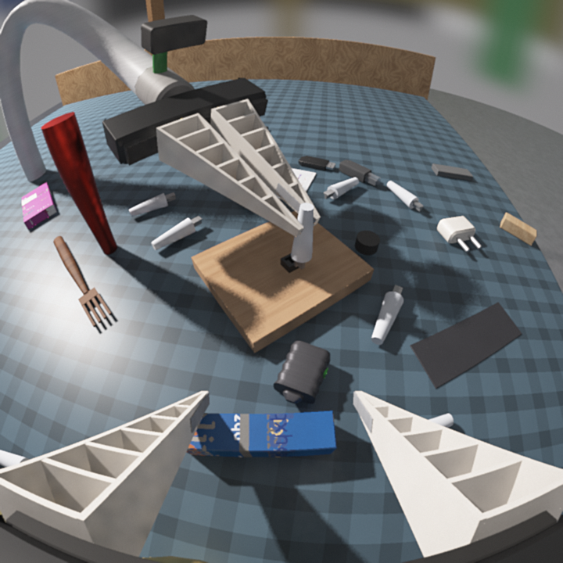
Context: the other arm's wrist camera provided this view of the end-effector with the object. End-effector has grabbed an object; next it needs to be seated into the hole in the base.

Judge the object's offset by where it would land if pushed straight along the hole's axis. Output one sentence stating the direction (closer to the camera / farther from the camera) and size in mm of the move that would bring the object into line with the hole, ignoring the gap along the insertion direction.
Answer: Move it 7.6 mm farther from the camera.
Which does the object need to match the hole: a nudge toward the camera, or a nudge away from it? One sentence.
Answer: It needs a nudge away from the camera.
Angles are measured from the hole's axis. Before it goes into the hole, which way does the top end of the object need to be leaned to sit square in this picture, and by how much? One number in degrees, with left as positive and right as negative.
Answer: 2°
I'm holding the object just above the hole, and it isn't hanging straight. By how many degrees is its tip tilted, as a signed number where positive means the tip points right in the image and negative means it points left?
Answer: -2°
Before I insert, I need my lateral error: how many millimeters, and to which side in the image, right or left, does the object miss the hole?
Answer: 7.2 mm, right
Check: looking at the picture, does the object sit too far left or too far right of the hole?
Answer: Too far right
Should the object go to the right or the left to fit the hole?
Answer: It should go to the left.
